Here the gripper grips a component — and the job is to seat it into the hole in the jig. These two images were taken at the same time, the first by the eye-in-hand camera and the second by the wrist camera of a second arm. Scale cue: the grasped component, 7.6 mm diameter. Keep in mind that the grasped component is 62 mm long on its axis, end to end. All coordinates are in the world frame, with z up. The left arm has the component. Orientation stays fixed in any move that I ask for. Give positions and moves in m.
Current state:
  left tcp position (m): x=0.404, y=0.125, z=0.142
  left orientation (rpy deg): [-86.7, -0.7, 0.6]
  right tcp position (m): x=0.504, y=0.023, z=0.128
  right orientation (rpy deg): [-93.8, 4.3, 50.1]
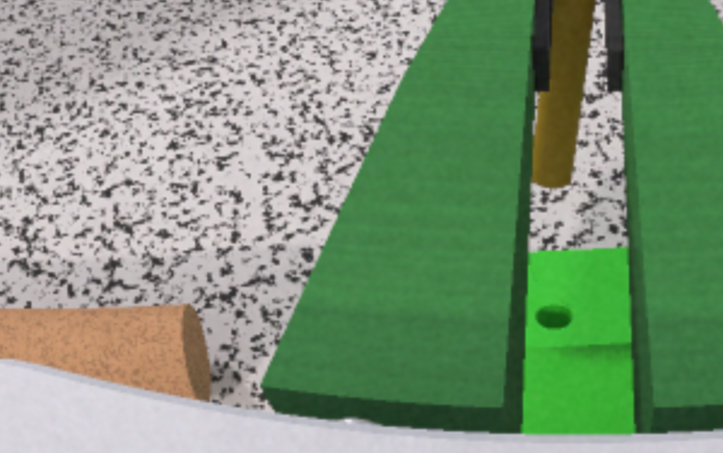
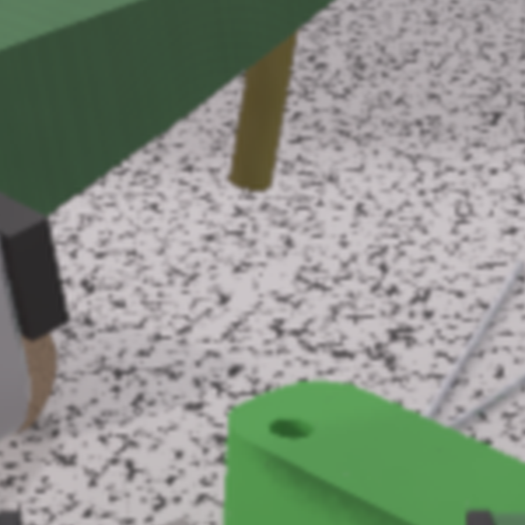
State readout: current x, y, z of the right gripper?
x=0.504, y=0.023, z=0.128
